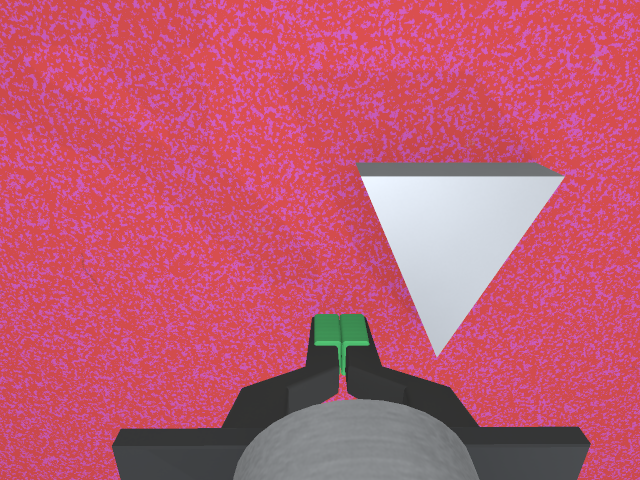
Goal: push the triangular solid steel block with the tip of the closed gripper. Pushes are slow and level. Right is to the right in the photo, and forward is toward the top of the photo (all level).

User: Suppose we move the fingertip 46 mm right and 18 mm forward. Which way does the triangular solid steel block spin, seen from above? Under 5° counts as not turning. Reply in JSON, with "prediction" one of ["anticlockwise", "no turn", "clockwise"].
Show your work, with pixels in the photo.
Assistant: The push goes from [338, 329] to [466, 286].
In the photo, it goes mostly right.
The center of mass is at [445, 234]. Projected to the push's height, it's at [448, 238].
The push's line passes below the center of mass.
Pushing right, below the center of mass, turns it counterclockwise.
Answer: {"prediction": "anticlockwise"}
